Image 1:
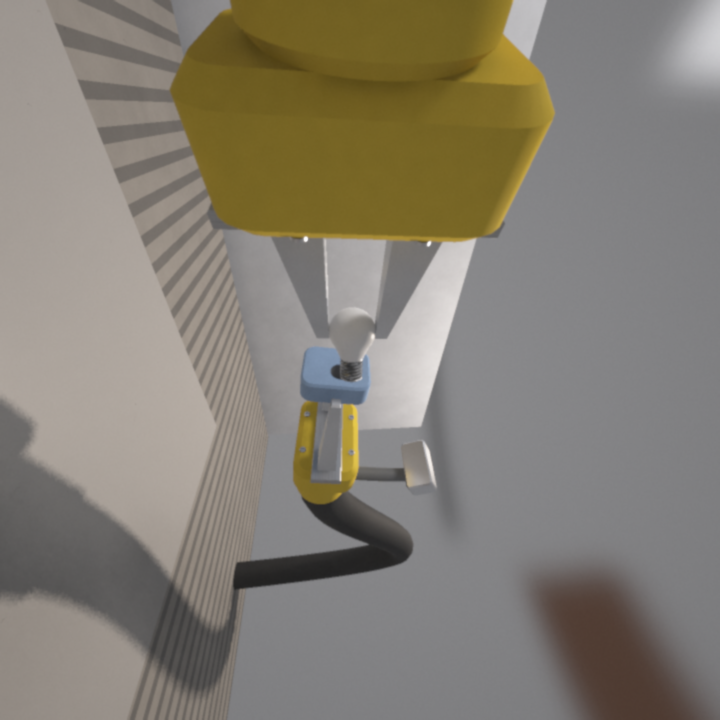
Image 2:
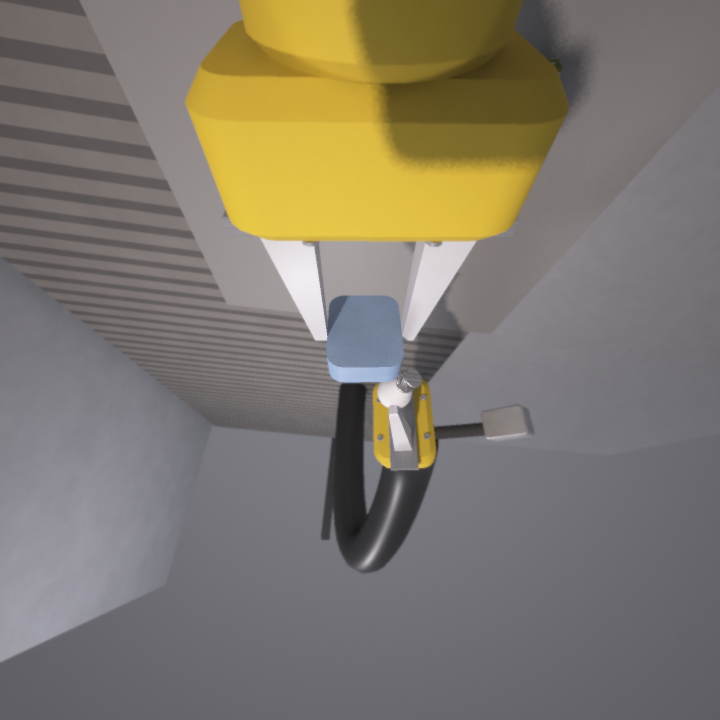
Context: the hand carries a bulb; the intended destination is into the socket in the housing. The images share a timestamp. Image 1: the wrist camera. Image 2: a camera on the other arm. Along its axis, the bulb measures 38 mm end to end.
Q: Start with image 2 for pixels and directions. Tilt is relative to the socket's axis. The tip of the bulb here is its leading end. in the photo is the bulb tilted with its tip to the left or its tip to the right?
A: right
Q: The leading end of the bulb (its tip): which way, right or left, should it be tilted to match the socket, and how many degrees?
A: Left, 20°
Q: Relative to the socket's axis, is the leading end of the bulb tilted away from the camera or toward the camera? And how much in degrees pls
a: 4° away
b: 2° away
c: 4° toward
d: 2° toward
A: d
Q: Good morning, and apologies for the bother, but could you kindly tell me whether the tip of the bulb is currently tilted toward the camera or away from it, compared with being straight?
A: Toward
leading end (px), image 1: [351, 377]
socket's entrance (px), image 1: [340, 371]
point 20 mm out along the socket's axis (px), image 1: [344, 349]
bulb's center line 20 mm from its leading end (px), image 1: [351, 342]
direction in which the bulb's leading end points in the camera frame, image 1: [-0.03, 0.90, 0.44]
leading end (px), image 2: [413, 377]
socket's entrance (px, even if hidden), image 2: [372, 350]
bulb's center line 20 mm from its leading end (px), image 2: [398, 388]
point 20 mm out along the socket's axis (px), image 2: [371, 369]
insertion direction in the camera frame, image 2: [0.01, -0.53, -0.85]
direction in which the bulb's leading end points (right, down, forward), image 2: [0.33, -0.41, -0.85]
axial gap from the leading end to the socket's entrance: 24.3 mm
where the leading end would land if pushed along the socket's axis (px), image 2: [420, 355]
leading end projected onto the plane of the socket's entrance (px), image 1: [345, 404]
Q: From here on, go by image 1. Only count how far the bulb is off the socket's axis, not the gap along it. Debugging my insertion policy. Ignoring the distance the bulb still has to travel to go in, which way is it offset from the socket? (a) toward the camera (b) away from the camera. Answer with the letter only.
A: a
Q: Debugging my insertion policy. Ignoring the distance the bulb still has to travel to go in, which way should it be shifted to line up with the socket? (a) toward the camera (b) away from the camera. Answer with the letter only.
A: b
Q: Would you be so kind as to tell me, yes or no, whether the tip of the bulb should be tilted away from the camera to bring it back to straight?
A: Yes
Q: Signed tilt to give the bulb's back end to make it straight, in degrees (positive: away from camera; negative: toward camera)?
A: -18°
